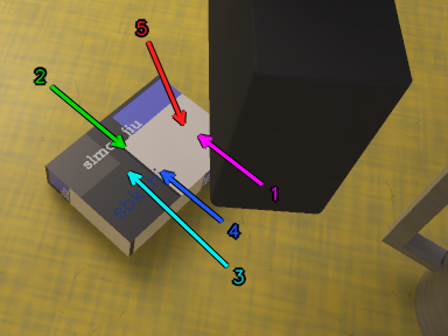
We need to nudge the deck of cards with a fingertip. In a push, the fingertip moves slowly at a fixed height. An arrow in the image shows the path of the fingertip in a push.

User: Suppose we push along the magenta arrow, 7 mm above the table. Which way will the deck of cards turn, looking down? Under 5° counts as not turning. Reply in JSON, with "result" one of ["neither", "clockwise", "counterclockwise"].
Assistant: {"result": "counterclockwise"}
